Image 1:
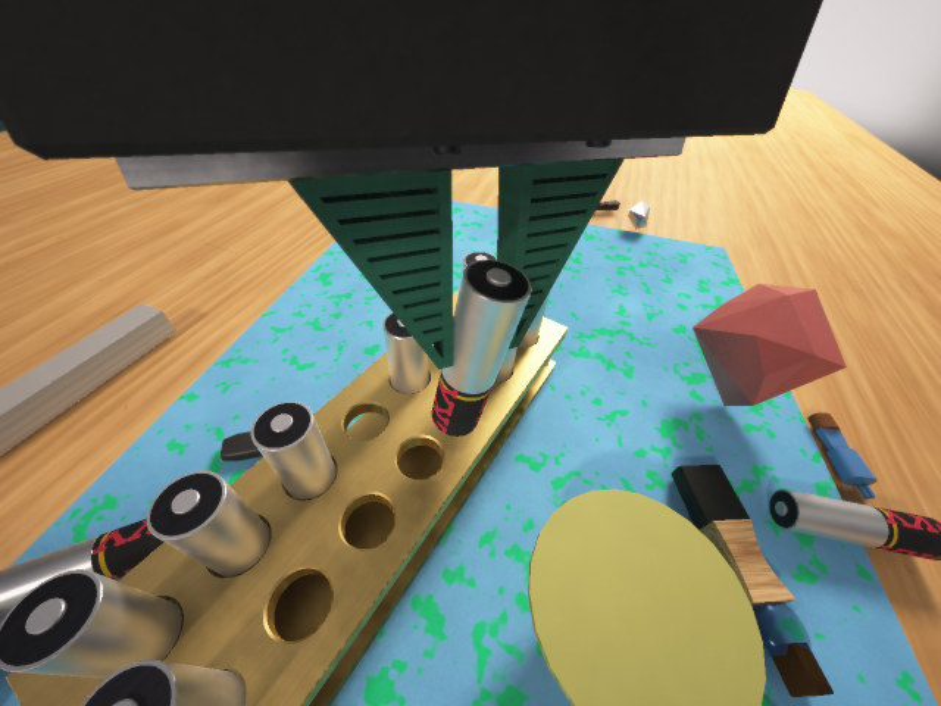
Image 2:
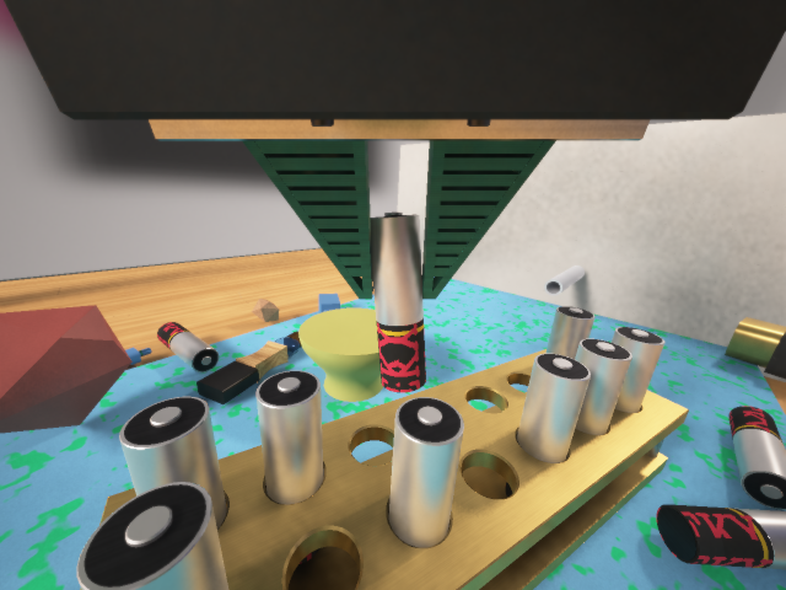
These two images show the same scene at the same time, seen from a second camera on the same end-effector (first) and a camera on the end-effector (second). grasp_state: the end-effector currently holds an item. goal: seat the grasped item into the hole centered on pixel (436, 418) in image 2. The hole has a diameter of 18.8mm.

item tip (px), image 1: (455, 415)
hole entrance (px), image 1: (420, 456)
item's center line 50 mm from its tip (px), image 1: (484, 321)
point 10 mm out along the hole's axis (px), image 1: (419, 444)
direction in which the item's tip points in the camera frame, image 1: [-0.20, 0.66, 0.72]
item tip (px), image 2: (403, 380)
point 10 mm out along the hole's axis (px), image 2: (438, 399)
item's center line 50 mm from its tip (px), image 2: (396, 258)
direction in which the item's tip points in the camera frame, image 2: [0.06, 0.97, 0.25]
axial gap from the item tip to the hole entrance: 18.9 mm
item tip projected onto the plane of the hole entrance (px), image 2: (401, 418)
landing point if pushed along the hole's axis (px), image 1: (453, 441)
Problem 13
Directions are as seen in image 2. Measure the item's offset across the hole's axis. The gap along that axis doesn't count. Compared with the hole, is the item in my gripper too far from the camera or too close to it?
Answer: It's too close to the camera.
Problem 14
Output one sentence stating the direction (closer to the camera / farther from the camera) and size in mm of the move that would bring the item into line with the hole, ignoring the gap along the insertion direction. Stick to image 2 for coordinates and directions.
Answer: Move it 3.0 mm farther from the camera.
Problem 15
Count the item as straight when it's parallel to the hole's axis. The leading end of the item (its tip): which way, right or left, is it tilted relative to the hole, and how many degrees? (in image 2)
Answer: Right, 7°
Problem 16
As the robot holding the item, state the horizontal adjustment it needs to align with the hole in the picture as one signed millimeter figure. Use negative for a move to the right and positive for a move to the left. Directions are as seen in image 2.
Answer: -15.1 mm
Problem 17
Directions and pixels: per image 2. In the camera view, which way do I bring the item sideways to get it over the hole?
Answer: To the right
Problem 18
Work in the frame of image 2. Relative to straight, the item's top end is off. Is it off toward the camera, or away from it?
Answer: away
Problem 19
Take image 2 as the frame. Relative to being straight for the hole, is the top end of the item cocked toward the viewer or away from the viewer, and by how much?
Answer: Away from the viewer, 3°
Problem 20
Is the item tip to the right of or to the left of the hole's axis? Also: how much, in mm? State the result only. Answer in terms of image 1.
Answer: right, 13.8 mm
